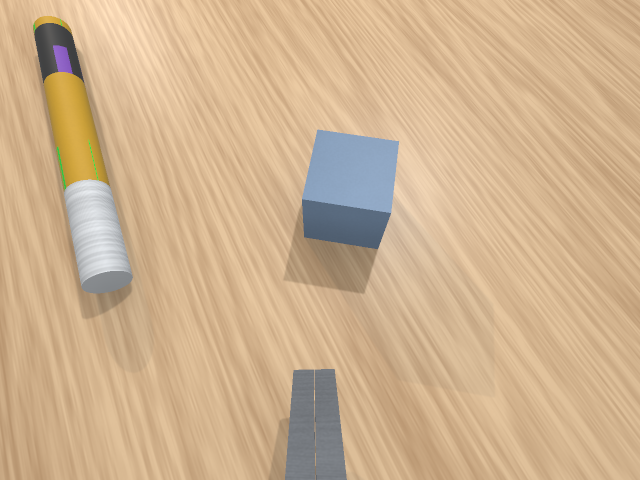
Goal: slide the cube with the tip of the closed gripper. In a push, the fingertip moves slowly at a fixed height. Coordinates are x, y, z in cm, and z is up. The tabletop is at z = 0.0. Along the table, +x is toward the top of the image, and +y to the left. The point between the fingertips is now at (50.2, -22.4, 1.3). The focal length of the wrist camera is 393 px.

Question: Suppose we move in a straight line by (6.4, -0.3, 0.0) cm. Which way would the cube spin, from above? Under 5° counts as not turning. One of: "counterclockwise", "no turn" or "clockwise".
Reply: clockwise

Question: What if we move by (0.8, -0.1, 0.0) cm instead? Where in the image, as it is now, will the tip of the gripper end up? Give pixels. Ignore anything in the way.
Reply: (317, 373)

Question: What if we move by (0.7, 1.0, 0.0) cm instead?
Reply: (283, 377)
